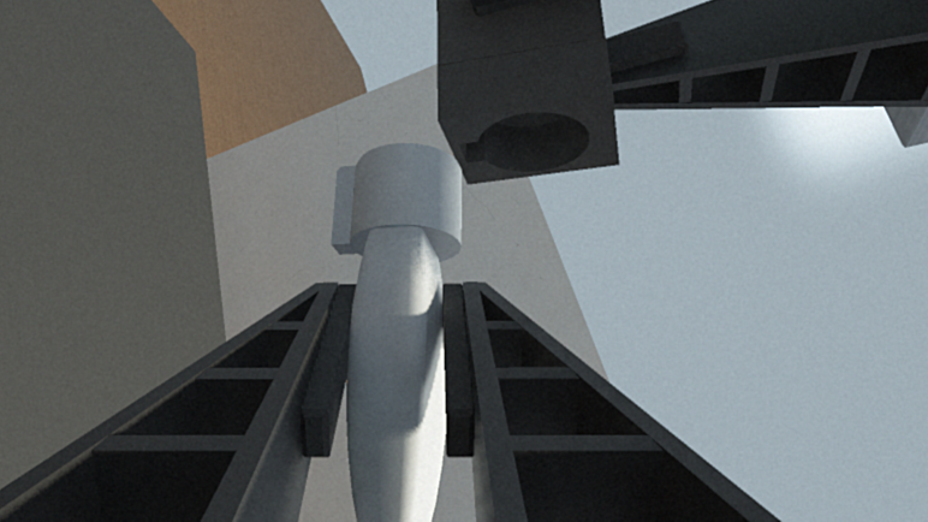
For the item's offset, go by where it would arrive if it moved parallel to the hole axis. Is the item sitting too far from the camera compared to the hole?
No
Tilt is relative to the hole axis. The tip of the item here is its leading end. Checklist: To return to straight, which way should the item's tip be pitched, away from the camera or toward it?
The tip should be pitched 3° away from the camera.
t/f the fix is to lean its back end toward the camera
true
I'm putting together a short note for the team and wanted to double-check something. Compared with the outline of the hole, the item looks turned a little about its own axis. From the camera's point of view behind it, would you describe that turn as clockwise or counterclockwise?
Clockwise
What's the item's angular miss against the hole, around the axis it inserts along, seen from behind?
4 degrees clockwise
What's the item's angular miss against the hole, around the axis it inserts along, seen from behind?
4 degrees clockwise
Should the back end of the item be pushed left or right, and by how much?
Right, 2°
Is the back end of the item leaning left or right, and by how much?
Left, 2°
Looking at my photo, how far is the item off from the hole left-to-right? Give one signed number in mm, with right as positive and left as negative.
-16.3 mm
